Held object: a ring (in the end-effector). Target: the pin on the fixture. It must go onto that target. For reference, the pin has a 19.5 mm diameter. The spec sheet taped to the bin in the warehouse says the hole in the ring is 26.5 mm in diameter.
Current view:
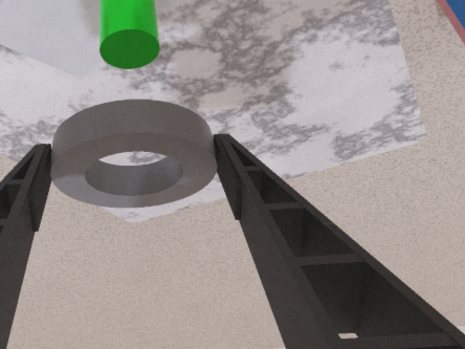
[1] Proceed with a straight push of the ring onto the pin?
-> Yes. It's lined up and straight, so slide it straight on.
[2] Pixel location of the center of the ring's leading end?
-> (132, 143)
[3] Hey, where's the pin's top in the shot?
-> (129, 50)
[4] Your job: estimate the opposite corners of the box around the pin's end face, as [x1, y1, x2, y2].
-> [99, 29, 159, 69]
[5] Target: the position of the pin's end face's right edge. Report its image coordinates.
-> (159, 48)
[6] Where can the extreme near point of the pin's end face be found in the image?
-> (128, 29)
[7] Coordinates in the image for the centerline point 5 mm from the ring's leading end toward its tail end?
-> (133, 159)
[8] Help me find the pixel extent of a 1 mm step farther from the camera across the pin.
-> 2.0
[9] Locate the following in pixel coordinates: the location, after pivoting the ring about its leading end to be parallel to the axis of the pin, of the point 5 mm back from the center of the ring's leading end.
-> (133, 159)
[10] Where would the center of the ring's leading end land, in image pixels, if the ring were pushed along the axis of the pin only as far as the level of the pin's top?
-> (127, 52)
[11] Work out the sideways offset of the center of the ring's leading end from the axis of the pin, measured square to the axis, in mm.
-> 1.5 mm
